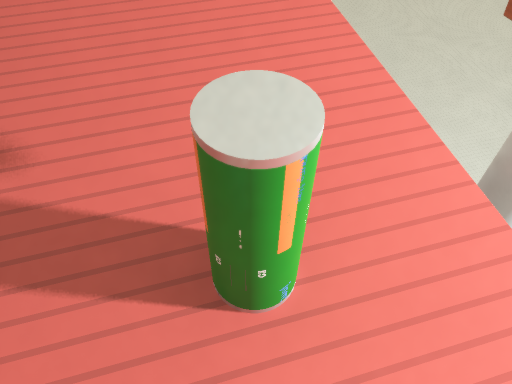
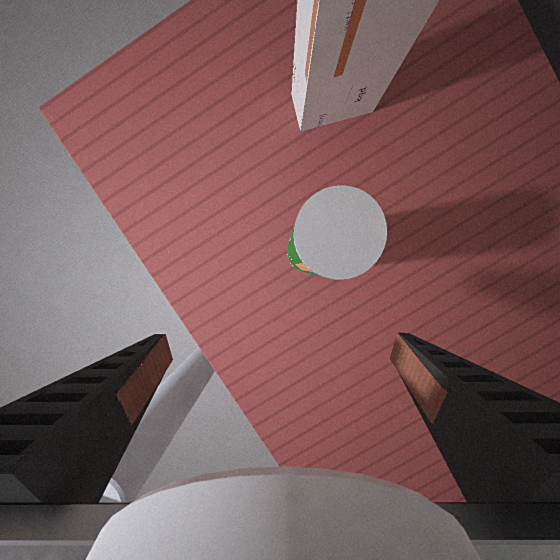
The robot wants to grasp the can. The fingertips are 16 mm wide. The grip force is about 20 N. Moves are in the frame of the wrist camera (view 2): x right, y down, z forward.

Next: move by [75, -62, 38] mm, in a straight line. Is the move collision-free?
No
